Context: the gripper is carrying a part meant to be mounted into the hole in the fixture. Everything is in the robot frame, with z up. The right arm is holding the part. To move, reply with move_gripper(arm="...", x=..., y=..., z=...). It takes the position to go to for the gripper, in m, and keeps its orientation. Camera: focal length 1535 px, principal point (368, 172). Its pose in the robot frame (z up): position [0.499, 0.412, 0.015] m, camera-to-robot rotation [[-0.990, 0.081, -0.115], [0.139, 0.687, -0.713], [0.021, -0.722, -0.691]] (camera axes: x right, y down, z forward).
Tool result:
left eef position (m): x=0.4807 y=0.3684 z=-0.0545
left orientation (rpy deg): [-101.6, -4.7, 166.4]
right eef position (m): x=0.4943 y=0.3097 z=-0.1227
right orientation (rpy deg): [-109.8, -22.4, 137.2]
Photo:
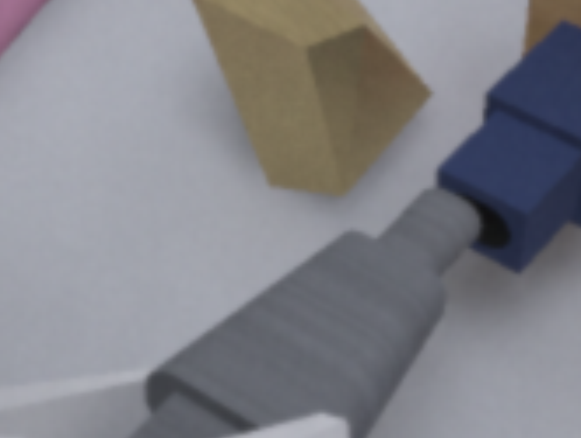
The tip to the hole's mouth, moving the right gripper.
move_gripper(arm="right", x=0.4899, y=0.3068, z=-0.1278)
